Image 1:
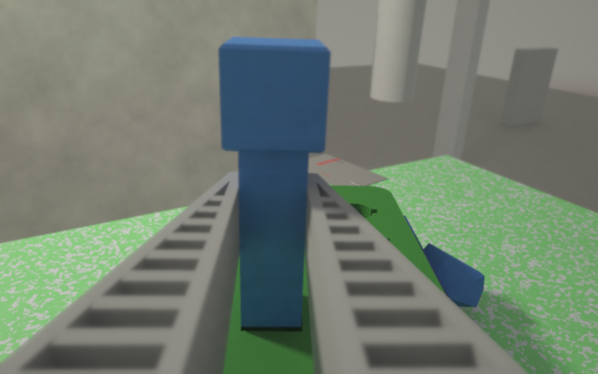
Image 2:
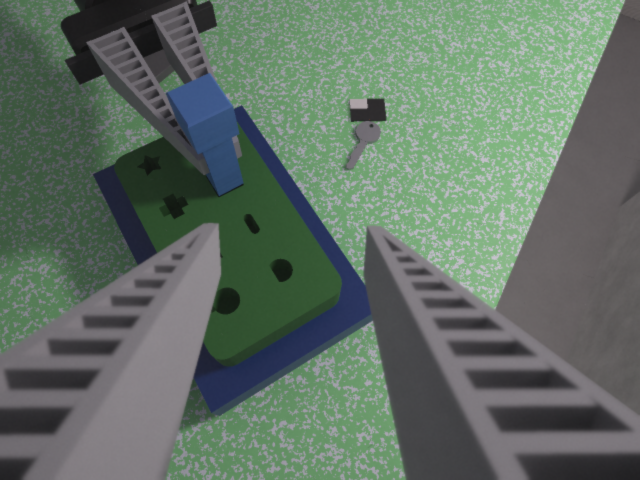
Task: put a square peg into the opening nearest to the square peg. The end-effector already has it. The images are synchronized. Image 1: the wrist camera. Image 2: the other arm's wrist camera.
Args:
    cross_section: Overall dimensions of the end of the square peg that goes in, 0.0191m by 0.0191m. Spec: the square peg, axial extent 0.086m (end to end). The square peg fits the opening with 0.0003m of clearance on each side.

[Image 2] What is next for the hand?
It's lined up and straight, so push it straight in.
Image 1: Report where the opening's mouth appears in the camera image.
[272, 311]
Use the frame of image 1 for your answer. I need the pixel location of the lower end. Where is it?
[271, 310]
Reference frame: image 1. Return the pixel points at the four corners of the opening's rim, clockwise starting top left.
[245, 292], [300, 293], [302, 331], [240, 331]
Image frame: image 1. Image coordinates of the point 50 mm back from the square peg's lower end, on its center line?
[273, 171]
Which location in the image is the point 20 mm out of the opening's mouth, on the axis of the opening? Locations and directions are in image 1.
[273, 260]
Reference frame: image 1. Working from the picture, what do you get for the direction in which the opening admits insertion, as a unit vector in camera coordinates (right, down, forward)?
[-0.03, 0.92, 0.39]
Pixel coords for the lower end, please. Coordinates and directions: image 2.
[225, 180]
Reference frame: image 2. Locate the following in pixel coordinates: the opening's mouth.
[224, 180]
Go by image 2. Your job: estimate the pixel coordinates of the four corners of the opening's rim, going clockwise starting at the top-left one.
[205, 176], [230, 164], [244, 184], [218, 197]
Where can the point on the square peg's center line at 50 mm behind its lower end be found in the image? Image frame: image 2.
[211, 138]
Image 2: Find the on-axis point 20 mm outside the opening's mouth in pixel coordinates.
[219, 165]
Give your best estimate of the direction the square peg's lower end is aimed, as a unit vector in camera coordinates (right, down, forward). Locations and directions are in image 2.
[-0.02, 0.39, 0.92]
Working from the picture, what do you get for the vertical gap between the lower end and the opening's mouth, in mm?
0.3 mm
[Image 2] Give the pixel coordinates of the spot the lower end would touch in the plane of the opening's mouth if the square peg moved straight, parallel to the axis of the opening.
[225, 180]
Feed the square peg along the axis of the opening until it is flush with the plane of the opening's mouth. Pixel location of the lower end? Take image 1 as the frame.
[271, 311]
